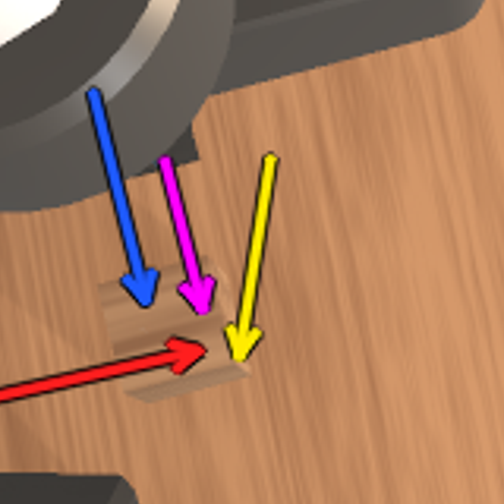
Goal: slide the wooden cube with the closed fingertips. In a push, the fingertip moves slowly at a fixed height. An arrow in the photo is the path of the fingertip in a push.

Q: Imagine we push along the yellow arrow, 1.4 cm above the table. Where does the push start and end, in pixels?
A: From (270, 158) to (239, 355)

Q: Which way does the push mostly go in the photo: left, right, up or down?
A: down

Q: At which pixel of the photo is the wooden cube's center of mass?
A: (176, 331)

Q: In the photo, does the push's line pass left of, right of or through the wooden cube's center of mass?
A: Right of it

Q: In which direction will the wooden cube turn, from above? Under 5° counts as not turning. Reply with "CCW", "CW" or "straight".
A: CW
